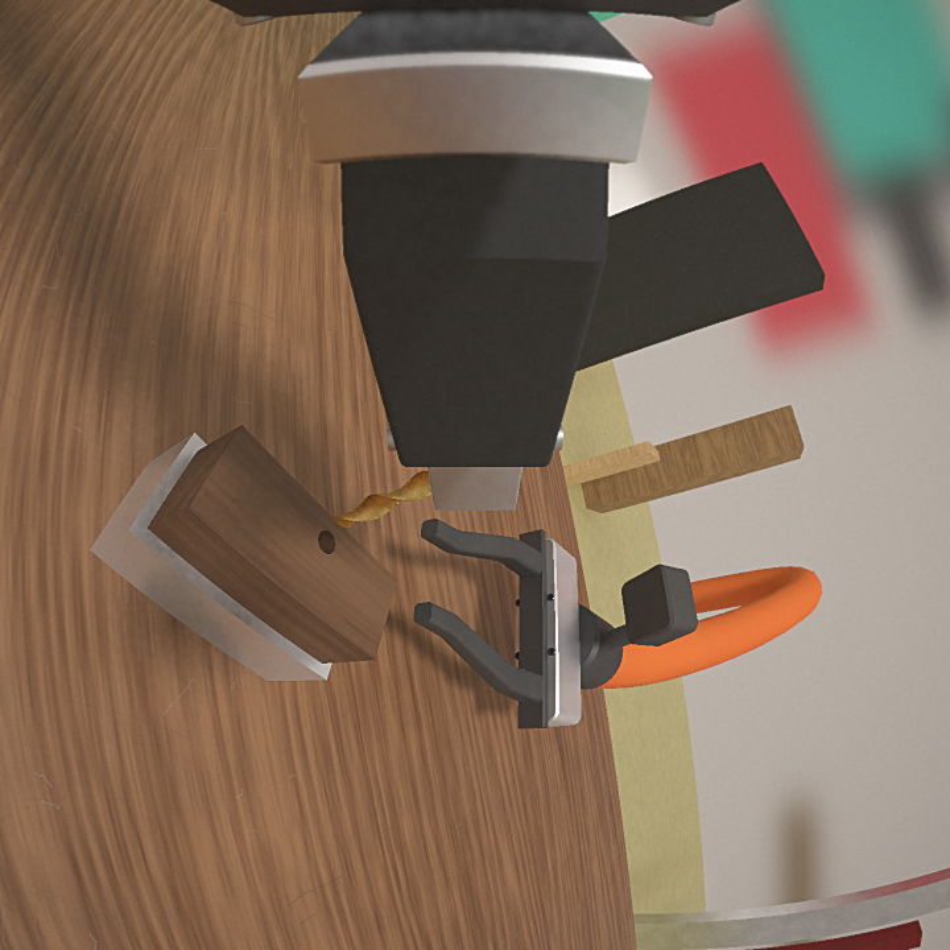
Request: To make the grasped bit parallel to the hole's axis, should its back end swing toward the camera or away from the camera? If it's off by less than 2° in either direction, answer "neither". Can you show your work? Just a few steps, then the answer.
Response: If it were straight, the grasped bit would be seen about 48° from end-on
It's seen about 52° from end-on
Its back end leans 52 - 48 = 4° away from the camera, so its leading end points toward the camera
=> Toward

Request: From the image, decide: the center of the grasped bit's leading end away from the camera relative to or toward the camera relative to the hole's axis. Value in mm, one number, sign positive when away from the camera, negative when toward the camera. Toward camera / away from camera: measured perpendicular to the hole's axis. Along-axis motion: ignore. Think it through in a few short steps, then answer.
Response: Leading end at [341, 521], hole at [327, 542]
Gap along the axis ≈ 19.5 mm
Pushed straight in, it lands at [300, 533]
Its miss has a component of 23.5 px toward the camera
Scale that way ≈ 2.09 px/mm
Offset = 23.5 / 2.09 = 11.2 mm
=> -11.2
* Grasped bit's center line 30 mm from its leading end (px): [419, 485]
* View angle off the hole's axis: 46°
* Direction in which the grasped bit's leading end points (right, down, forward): [-0.84, 0.37, 0.39]
